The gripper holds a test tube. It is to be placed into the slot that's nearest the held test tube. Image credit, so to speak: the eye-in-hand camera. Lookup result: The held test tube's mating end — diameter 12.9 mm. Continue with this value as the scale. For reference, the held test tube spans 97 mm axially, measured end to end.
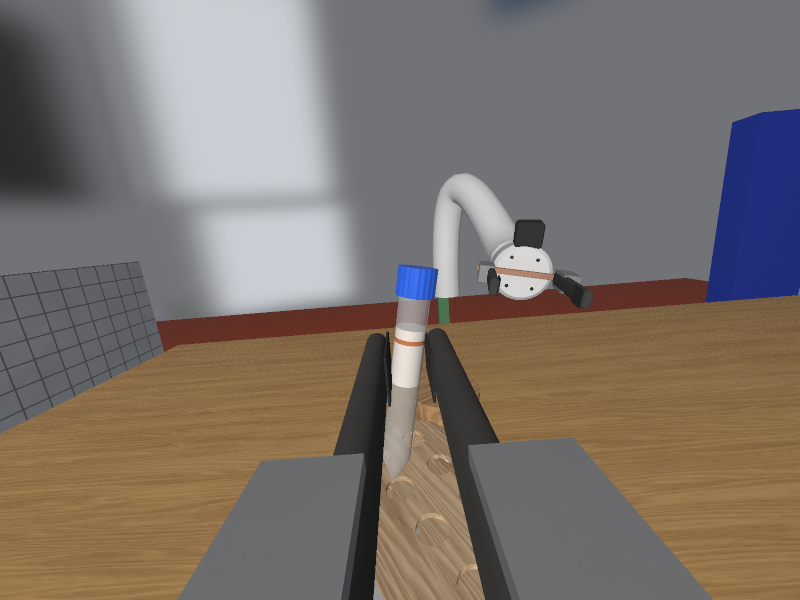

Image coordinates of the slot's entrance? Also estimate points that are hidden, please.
x=400, y=488

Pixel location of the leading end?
x=393, y=475

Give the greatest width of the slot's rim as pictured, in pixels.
29

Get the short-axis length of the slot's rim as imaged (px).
24

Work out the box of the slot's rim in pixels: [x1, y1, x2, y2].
[386, 476, 414, 500]

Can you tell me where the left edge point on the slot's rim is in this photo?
x=386, y=490

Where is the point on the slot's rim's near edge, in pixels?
x=401, y=500

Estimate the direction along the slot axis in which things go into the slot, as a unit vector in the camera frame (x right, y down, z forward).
[0.08, 0.97, 0.22]

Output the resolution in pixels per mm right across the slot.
2.1

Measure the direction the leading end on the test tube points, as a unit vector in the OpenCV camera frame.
[-0.11, 0.98, 0.19]

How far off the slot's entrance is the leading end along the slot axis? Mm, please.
11.0 mm

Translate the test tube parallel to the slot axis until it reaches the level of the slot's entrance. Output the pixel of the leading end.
x=395, y=495

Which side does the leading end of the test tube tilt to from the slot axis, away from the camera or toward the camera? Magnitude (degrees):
0°

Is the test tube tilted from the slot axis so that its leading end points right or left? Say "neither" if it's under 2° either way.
Left

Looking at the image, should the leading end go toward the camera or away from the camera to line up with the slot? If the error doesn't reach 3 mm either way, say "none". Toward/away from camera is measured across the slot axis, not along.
Away

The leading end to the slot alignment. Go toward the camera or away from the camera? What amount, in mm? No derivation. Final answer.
3.6 mm away

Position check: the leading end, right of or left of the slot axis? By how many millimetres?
2.6 mm left

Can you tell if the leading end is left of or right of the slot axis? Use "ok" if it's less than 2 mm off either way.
Left
